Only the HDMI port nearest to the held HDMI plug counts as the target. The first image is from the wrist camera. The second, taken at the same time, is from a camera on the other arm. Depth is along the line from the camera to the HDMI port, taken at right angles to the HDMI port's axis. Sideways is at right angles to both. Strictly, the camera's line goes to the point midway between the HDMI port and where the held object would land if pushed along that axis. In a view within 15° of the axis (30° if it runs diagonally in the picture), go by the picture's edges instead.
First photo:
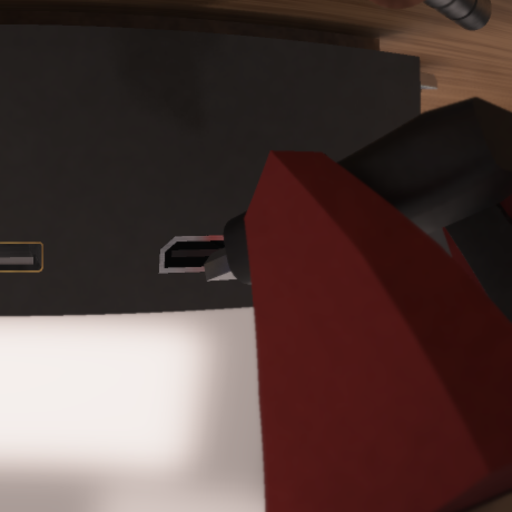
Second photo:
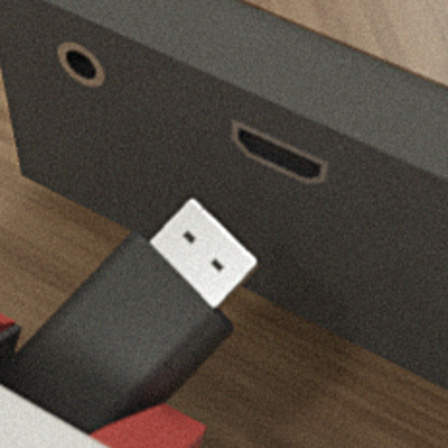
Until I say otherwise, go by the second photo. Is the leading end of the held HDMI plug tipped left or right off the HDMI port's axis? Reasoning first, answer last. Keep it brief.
Leading end at [227, 233]
30 mm back along its center line: [86, 381]
If it were straight, that would be at [114, 393]
The difference has a component of 31.1 px left
At about 7.16 px/mm, that's 31.1 / 7.16 = 4.3 mm
Its tail end leans asin(4.3 / 30) = 8° that way, so its leading end points right
=> right

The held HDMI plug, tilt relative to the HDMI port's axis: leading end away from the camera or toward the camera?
toward

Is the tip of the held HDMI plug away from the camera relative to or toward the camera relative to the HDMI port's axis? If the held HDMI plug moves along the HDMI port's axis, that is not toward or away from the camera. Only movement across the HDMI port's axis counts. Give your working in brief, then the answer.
The second photo: leading end at [227, 233], HDMI port at [278, 155]
The first photo: leading end at [234, 266], HDMI port at [200, 253]
Let g be the gap along the axis, d the offset away from the second photo's camera, and s the offset to the right in the second photo
s ≈ 0.4 mm
In the second photo it looks 13.7 mm out along the axis: 0.81 g + 0.58 d = 13.7
In the first photo it looks -1.1 mm across the axis (down is positive): -0.98 d + 0.19 s = -1.1
Solving: g = 16.1 mm, d = 1.2 mm
=> away
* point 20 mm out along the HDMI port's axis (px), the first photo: [244, 280]
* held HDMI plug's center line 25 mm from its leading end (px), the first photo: [349, 216]
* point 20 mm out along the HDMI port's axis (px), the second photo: [213, 247]
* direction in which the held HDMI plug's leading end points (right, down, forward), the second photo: [0.69, -0.72, 0.04]
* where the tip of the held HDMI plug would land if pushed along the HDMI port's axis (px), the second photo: [278, 161]
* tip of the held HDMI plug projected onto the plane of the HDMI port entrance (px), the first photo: [200, 247]
